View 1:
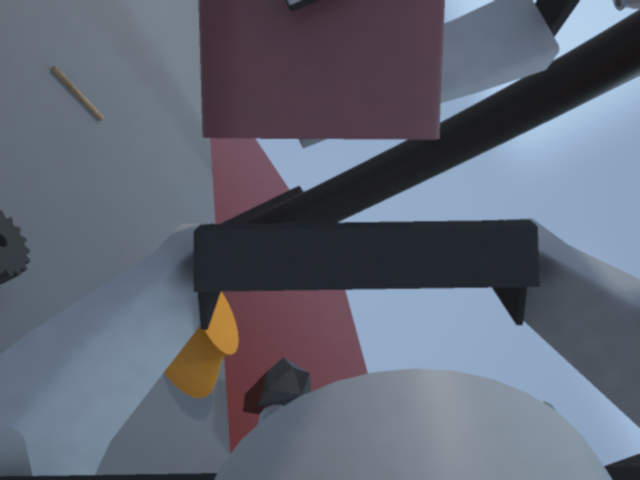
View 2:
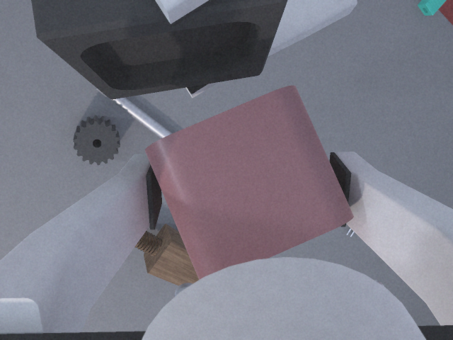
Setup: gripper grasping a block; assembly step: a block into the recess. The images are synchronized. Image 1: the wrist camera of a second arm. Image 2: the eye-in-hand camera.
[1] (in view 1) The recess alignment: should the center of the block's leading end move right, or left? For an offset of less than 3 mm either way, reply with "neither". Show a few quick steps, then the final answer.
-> Leading end at (320, 136), recess at (358, 231)
Gap along the axis ≈ 25.8 mm
Pushed straight in, it lands at (322, 229)
Its miss has a component of 36.7 px left
Scale that way ≈ 3.5 px/mm
Offset = 36.7 / 3.5 = 10.5 mm
=> right

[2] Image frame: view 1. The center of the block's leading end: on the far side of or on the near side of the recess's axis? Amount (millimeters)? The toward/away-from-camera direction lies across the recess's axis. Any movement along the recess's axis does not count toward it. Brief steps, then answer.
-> View 1: leading end at (320, 136), recess at (358, 231)
View 2: leading end at (220, 127), recess at (177, 61)
Let g be the gap along the axis, d the offset away from view 1's camera, and s the offset to the right in view 1
s ≈ -10.5 mm
In view 1 it looks 26.6 mm out along the axis: 1.0 g - 0.06 d = 26.6
In view 2 it looks 12.8 mm across the axis (right is positive): -1.0 d - 0.01 s = 12.8
Solving: g = 25.8 mm, d = -12.7 mm
=> near side, 12.7 mm

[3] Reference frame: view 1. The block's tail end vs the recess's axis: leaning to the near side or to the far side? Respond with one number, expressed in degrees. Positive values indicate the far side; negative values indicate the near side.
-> -14

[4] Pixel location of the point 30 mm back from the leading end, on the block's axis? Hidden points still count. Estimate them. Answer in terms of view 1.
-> (321, 23)

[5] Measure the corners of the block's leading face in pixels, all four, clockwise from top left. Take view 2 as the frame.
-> (139, 147), (300, 79), (278, 113), (163, 162)

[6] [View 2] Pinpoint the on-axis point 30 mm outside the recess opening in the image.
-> (190, 139)

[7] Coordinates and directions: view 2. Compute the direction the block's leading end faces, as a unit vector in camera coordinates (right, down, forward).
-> [-0.40, -0.92, 0.06]

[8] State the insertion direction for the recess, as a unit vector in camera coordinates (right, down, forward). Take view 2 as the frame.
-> [-0.17, -0.98, 0.05]

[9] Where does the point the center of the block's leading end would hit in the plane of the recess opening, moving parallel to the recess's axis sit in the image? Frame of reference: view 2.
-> (210, 65)

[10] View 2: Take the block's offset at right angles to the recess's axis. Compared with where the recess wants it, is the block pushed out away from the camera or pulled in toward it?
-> Pushed out

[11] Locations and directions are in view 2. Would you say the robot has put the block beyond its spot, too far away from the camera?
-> Yes

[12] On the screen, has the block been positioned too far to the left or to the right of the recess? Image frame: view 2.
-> It has been positioned too far to the right.

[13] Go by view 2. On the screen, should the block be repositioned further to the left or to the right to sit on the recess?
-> It should be repositioned further to the left.
